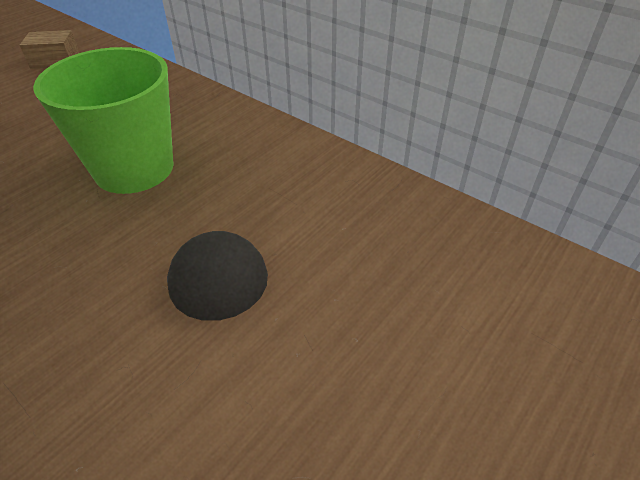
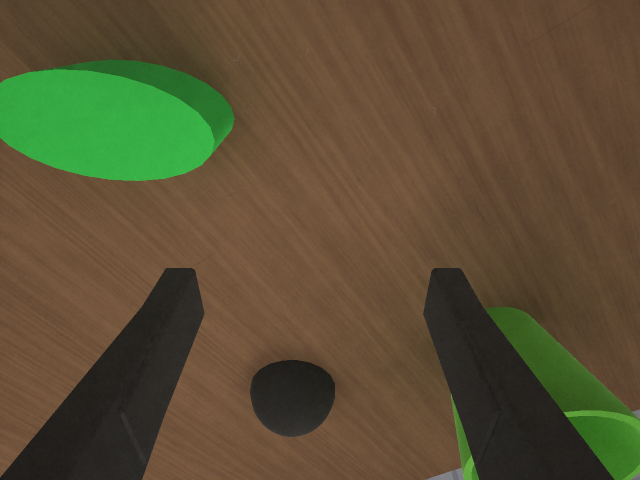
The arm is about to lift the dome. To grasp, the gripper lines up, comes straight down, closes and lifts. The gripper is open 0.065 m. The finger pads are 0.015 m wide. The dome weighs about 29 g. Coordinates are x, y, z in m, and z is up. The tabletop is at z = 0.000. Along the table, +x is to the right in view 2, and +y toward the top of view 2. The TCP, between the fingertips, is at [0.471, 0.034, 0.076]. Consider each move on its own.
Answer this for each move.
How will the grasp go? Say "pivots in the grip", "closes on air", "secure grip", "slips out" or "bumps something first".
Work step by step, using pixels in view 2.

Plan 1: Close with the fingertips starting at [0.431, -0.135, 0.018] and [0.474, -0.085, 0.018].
Open fingertips: [257, 434] and [321, 386]
Their height above the table: 0.018 m
Way in: clear.
The fingers overlap it by 0.011 m from their tips.
They meet a corner or a slope.
That's too steep for friction to hold.
Answer: slips out

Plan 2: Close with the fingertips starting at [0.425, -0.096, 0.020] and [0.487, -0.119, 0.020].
Open fingertips: [242, 400] and [342, 422]
Their height above the table: 0.020 m
Way in: clear.
The fingers overlap it by 0.009 m from their tips.
They meet a corner or a slope.
That's too steep for friction to hold.
Answer: slips out
